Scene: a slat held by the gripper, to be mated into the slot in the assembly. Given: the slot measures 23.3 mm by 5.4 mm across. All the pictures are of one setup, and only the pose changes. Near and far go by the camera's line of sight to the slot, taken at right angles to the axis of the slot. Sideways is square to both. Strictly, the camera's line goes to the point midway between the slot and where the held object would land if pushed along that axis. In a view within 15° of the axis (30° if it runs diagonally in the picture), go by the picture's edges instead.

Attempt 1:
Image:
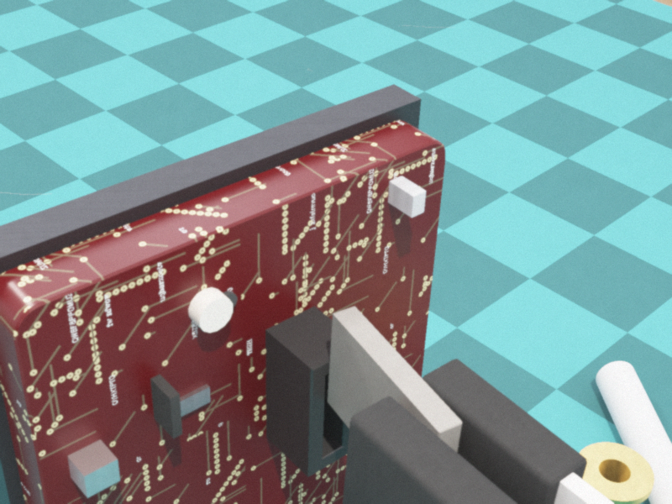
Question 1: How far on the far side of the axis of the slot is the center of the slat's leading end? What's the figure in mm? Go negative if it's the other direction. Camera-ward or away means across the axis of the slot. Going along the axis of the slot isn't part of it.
-12.9
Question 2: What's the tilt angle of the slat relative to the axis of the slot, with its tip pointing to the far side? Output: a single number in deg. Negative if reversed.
5.0
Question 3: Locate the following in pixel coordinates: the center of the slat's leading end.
[340, 354]
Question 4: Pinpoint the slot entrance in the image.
[334, 412]
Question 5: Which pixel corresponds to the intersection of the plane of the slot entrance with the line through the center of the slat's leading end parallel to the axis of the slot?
[338, 353]
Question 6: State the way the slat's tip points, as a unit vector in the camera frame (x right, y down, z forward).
[-0.51, -0.52, 0.69]

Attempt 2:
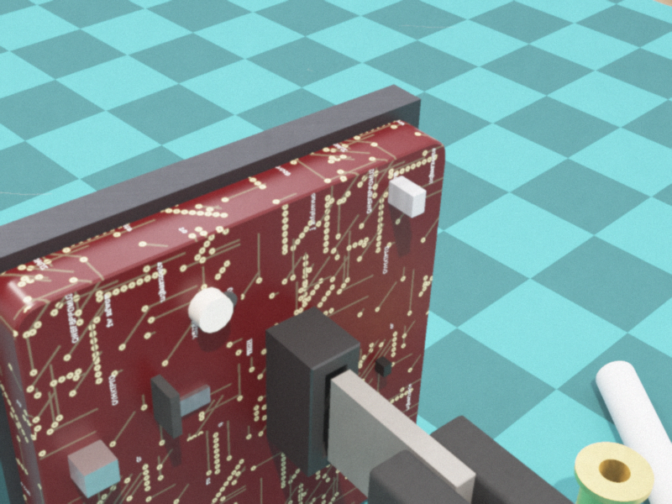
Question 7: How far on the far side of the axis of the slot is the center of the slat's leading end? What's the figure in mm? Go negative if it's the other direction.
0.0
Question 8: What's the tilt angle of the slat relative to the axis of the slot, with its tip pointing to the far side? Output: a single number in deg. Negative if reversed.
0.0
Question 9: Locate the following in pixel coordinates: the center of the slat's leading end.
[337, 415]
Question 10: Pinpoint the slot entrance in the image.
[334, 412]
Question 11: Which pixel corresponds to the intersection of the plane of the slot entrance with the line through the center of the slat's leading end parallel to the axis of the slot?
[334, 412]
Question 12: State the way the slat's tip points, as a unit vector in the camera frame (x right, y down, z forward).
[-0.64, -0.47, 0.61]

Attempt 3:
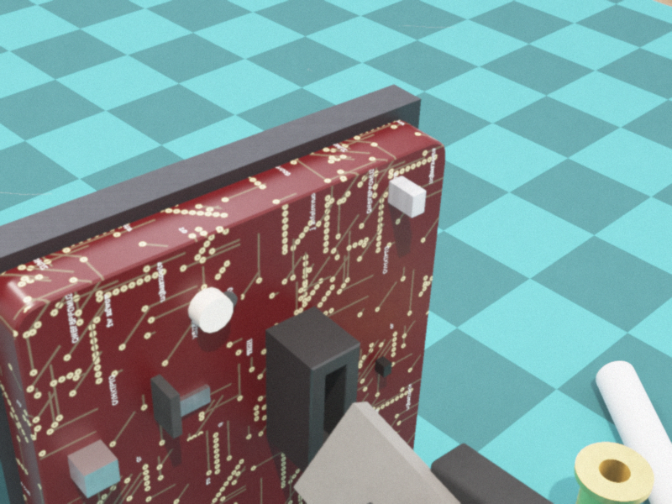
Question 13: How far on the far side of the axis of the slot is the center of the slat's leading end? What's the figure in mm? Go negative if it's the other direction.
-1.1
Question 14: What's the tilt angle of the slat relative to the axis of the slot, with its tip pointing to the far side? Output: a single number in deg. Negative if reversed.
-8.9
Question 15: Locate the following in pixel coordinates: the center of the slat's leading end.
[329, 444]
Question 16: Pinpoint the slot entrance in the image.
[334, 412]
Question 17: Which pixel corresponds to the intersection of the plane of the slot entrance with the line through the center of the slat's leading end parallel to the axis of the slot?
[314, 430]
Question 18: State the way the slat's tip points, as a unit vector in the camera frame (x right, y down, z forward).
[-0.62, -0.61, 0.49]

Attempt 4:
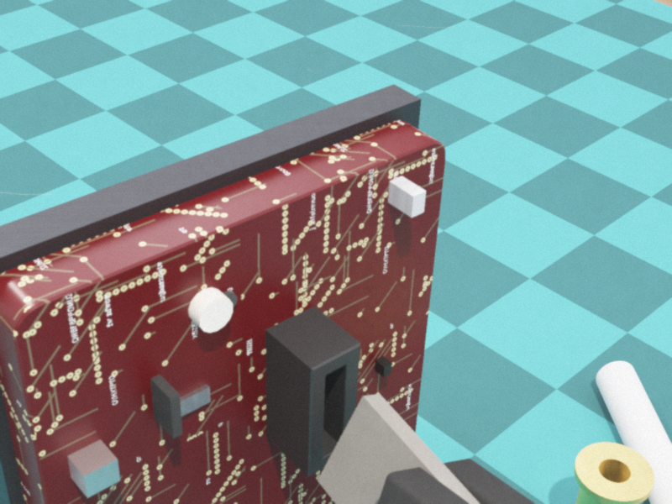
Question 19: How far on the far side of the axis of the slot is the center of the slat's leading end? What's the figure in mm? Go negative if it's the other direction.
2.7
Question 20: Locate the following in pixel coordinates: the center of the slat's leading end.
[347, 437]
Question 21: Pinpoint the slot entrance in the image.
[334, 412]
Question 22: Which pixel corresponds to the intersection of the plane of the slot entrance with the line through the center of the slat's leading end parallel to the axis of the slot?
[333, 424]
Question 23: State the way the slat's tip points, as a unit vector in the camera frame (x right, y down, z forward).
[-0.57, -0.57, 0.60]

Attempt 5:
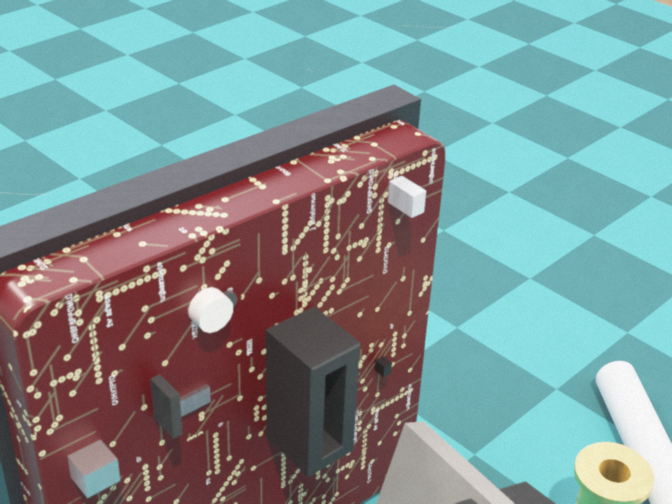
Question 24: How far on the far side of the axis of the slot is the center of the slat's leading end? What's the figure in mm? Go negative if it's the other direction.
2.1
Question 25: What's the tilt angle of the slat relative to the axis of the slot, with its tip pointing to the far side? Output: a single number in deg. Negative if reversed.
9.6
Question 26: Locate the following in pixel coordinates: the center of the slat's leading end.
[396, 471]
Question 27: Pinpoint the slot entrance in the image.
[334, 412]
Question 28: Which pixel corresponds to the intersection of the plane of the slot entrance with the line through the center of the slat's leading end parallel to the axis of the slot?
[336, 418]
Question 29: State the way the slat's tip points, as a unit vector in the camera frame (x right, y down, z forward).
[-0.53, -0.42, 0.74]

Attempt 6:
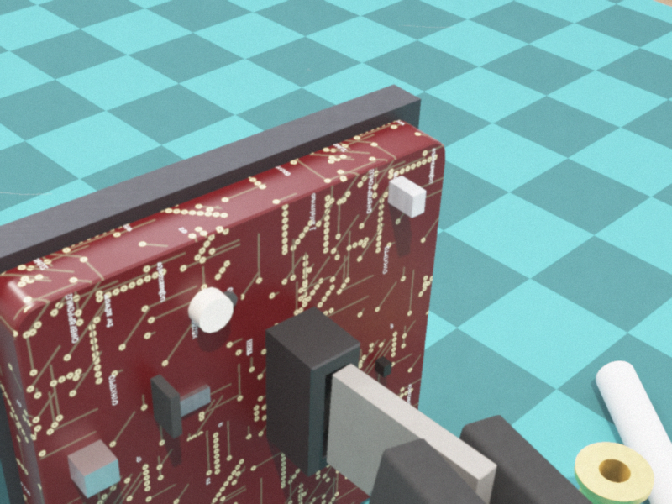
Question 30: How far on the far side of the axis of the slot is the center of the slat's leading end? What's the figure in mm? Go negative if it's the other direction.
-10.1
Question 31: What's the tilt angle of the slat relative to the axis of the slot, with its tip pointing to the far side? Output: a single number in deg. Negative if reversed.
-2.8
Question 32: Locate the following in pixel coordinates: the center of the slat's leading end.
[337, 413]
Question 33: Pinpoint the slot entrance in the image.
[334, 412]
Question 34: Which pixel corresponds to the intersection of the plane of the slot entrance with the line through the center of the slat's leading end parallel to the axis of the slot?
[314, 393]
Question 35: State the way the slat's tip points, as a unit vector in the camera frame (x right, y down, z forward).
[-0.70, -0.43, 0.56]

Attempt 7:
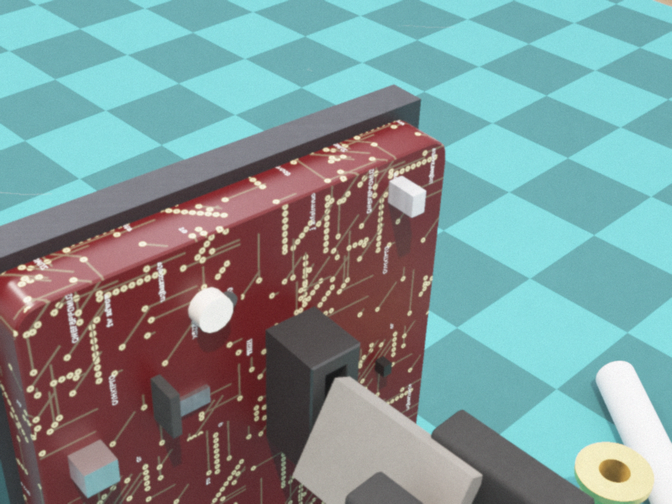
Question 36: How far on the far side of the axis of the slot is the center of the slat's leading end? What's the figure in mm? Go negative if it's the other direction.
-3.0
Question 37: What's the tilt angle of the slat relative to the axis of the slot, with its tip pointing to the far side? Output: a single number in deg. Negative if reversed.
-3.5
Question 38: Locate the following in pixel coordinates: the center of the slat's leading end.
[320, 425]
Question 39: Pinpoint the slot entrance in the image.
[334, 412]
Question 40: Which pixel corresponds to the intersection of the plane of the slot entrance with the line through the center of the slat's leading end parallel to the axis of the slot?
[316, 422]
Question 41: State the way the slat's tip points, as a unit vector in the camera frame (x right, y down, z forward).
[-0.71, -0.44, 0.55]

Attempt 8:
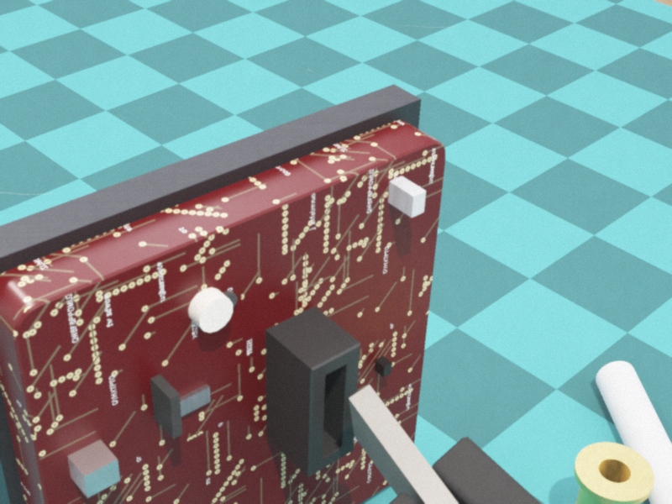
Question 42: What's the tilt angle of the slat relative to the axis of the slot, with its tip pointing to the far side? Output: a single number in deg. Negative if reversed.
-13.8
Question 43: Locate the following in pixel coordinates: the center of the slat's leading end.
[361, 410]
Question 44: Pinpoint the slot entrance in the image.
[334, 412]
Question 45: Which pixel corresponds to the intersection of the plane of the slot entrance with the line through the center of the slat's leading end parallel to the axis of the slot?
[345, 397]
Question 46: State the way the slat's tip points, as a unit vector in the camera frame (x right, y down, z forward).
[-0.56, -0.71, 0.42]
